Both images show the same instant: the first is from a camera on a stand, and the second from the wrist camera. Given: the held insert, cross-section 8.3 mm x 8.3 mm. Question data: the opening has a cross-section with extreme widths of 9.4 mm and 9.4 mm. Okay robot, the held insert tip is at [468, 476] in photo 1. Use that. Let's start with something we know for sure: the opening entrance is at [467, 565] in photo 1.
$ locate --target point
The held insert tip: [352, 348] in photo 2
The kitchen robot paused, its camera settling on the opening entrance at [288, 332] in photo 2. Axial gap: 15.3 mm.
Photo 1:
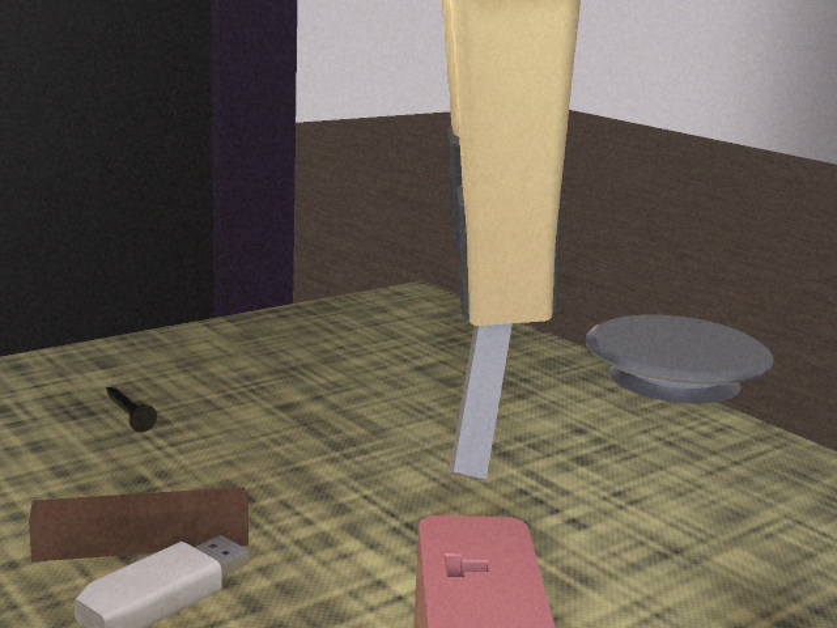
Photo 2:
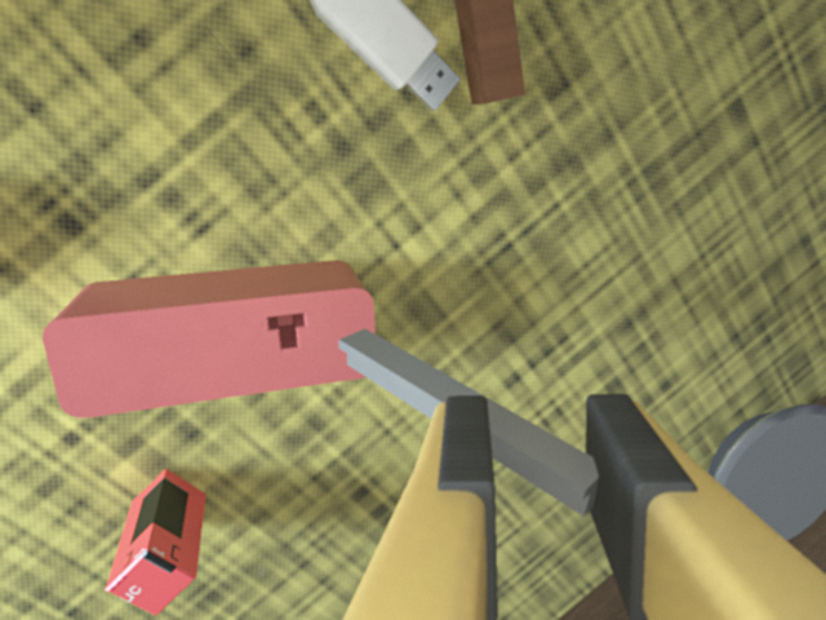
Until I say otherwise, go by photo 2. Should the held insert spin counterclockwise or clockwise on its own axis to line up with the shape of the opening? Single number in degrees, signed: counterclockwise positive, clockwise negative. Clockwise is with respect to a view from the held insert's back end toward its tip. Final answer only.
-1
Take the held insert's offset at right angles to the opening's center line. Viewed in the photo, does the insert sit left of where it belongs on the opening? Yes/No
No
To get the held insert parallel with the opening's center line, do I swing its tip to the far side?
Yes
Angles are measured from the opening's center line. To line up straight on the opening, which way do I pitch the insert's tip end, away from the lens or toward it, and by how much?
Away from the lens, 17°
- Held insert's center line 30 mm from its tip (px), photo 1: [488, 353]
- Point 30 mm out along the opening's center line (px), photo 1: [475, 445]
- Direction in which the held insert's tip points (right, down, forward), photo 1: [-0.18, 0.96, -0.22]
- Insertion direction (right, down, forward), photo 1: [-0.05, 0.95, 0.32]
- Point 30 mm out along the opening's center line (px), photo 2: [296, 380]
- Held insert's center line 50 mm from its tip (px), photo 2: [520, 450]
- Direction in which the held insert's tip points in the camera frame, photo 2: [-0.71, -0.36, 0.60]
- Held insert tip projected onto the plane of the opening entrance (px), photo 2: [342, 327]
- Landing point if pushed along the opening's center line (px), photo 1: [464, 533]
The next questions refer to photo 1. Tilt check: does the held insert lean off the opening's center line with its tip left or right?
Left
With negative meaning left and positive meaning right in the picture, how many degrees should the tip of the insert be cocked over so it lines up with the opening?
6°
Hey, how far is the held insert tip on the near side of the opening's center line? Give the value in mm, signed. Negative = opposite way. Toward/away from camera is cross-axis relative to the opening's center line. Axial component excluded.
-14.6
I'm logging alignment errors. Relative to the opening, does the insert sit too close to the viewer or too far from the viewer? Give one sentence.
It sits too far from the viewer.
